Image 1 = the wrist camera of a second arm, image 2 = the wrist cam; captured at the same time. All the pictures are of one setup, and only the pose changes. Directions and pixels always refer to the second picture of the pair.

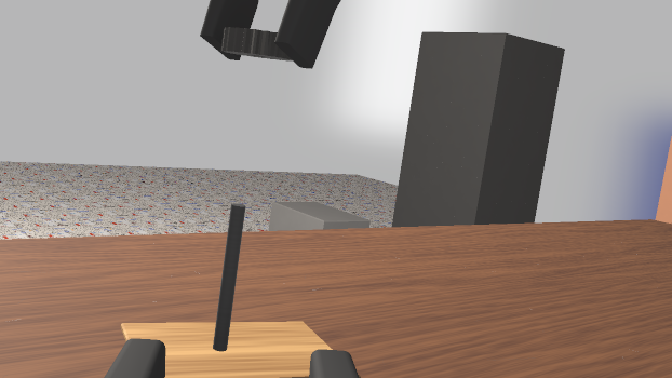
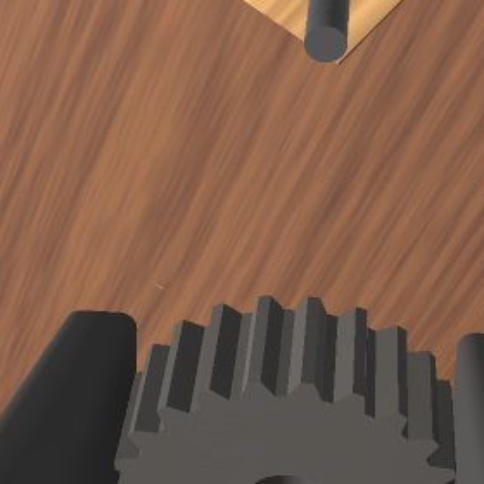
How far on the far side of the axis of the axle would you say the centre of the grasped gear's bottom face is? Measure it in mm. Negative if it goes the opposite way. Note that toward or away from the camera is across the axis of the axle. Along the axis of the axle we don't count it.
0.0

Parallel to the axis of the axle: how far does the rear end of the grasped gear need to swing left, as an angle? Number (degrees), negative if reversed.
0.0

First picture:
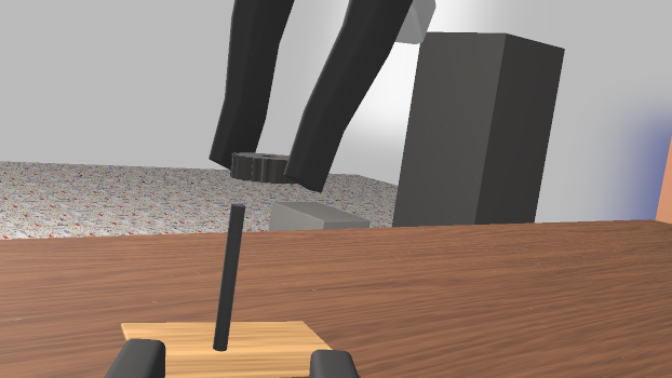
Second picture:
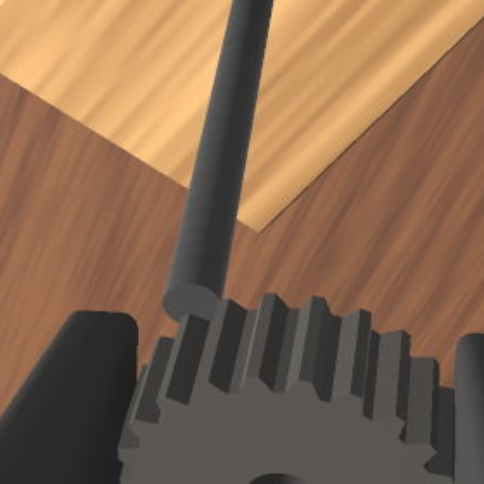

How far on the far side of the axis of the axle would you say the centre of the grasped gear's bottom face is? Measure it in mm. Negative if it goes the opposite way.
-1.7

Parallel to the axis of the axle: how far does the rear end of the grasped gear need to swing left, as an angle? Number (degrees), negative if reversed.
-3.8

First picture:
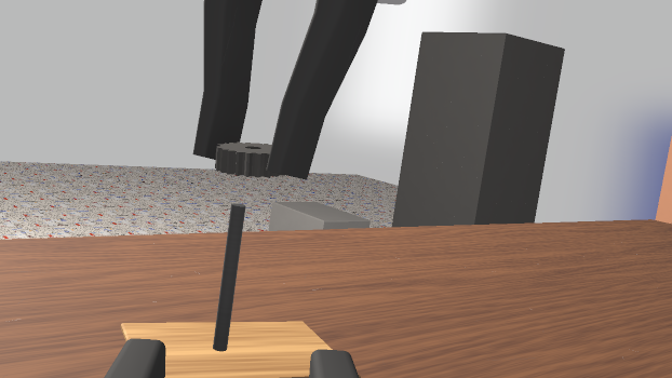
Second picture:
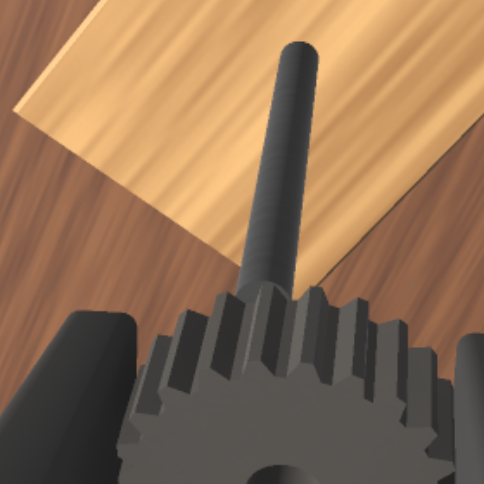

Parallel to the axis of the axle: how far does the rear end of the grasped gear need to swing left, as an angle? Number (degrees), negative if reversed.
-1.6

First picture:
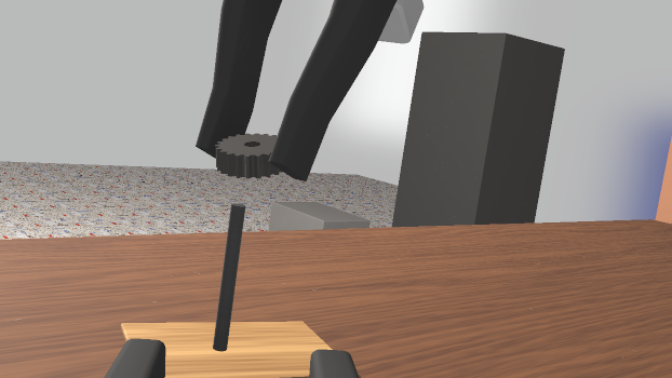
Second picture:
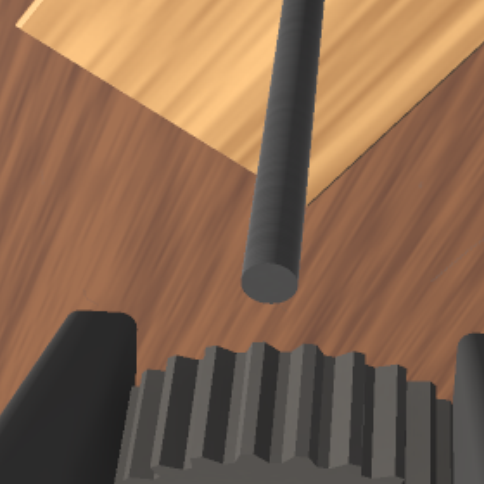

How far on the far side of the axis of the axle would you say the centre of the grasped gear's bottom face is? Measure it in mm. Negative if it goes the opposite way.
-1.4

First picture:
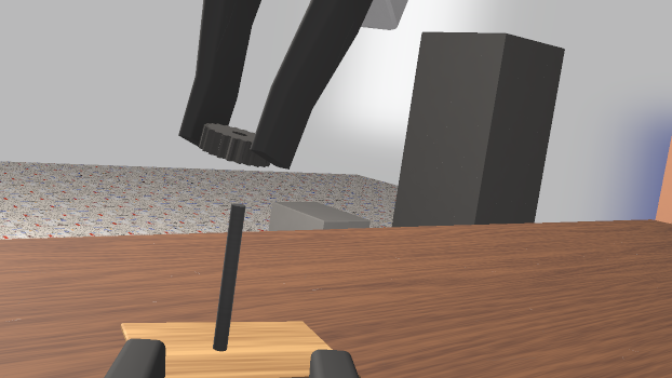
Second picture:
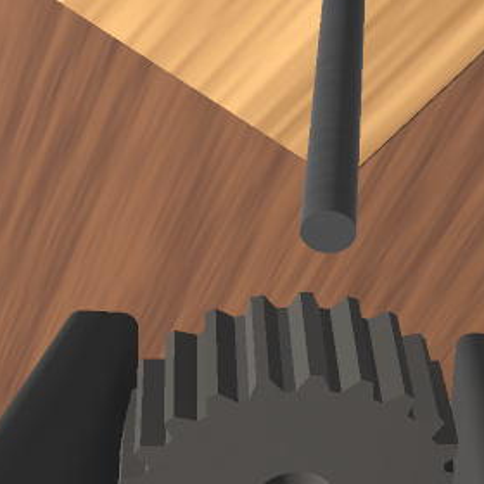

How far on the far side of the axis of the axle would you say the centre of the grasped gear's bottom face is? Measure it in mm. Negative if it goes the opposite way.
3.4

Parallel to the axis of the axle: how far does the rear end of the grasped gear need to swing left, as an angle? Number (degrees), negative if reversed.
8.6
